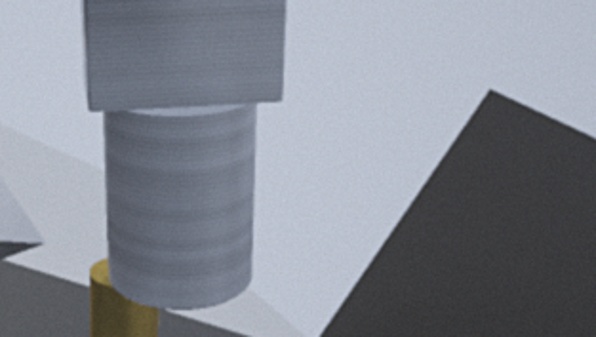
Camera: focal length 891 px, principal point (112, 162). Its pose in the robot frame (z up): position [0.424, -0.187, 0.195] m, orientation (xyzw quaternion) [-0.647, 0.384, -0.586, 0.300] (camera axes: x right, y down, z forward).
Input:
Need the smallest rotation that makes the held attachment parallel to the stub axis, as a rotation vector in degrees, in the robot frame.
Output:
[2, 2, -1]

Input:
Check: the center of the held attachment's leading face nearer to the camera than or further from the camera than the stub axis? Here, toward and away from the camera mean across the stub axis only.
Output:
Nearer

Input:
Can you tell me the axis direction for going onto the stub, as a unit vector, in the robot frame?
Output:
[0.19, -0.51, -0.84]

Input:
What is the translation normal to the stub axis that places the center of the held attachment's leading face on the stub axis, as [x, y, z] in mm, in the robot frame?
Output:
[1.5, 4.7, -2.5]

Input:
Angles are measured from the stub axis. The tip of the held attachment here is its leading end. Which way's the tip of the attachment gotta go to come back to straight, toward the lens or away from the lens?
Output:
Toward

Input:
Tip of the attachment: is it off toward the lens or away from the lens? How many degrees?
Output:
Away from the lens, 2°

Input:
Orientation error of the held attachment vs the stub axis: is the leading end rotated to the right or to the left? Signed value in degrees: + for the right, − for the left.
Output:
2

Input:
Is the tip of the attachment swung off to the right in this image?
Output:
Yes.

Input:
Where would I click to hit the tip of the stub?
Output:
(124, 271)

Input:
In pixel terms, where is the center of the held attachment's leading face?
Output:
(179, 274)

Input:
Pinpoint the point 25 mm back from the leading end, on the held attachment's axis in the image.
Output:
(178, 18)

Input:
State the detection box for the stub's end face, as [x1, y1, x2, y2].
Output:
[89, 256, 159, 287]

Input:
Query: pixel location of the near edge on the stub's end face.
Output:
(123, 287)

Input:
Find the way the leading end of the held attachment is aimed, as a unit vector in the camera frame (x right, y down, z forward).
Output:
[0.03, 0.93, 0.36]

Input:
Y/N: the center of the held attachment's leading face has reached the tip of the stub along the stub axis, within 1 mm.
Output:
Yes

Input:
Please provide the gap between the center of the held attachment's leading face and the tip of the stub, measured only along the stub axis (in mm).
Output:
0.5 mm
